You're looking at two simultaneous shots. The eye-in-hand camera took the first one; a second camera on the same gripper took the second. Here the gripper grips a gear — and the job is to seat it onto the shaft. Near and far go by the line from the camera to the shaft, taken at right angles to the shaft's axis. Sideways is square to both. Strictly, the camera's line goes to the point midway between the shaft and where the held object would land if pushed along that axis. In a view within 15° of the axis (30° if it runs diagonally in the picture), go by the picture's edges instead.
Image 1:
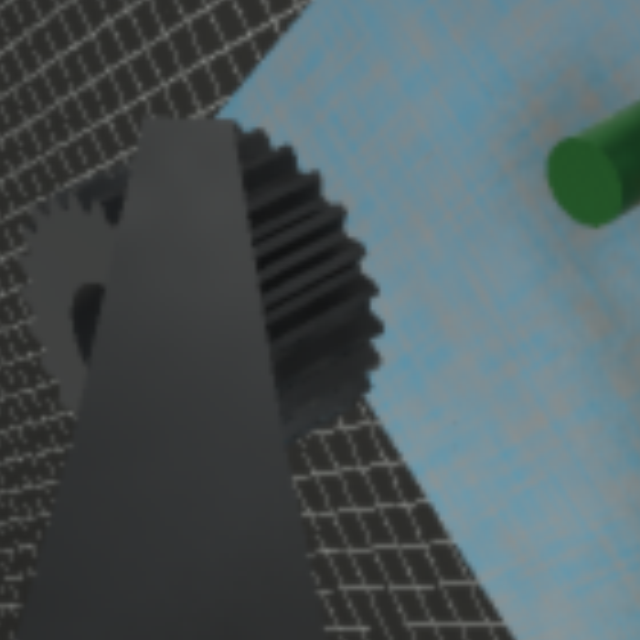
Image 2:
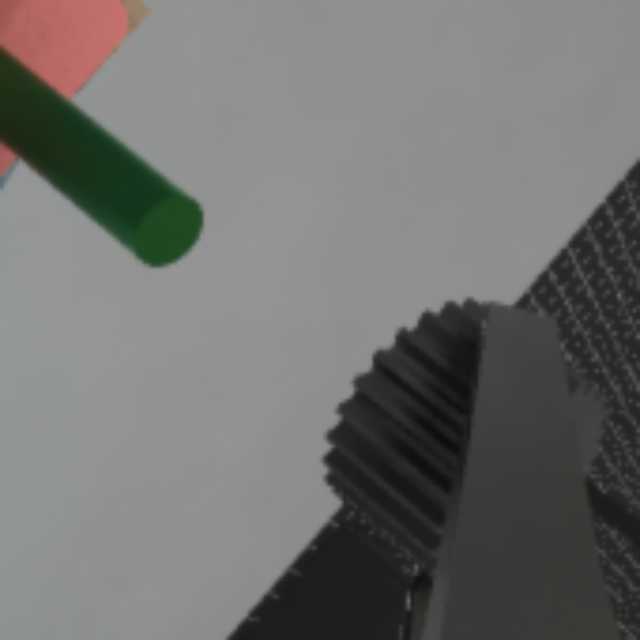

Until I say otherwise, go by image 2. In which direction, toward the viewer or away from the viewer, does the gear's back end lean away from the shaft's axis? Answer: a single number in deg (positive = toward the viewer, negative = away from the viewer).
0.0
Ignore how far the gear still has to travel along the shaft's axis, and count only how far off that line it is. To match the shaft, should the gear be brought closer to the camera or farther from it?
Closer
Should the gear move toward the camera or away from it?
toward
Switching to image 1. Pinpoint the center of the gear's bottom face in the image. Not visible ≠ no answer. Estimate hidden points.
[272, 270]
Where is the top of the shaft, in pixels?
[583, 182]
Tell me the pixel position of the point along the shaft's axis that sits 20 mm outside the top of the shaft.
[473, 244]
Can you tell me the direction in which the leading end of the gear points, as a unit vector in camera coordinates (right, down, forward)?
[0.71, -0.32, 0.63]
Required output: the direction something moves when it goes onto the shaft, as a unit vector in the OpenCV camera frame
[0.71, -0.32, 0.63]
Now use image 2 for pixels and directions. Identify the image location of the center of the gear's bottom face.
[416, 402]
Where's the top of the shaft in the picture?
[169, 231]
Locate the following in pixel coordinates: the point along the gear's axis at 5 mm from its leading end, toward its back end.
[441, 422]
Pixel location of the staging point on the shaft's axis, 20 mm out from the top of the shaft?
[260, 306]
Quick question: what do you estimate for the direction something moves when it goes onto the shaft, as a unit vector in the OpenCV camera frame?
[-0.74, -0.57, 0.35]
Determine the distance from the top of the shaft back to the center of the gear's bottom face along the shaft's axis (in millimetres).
44 mm
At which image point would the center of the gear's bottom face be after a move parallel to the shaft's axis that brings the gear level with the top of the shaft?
[211, 237]
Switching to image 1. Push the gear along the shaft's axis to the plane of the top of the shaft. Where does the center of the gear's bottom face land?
[538, 134]
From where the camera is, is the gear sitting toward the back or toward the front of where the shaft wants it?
back
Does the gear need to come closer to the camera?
Yes.
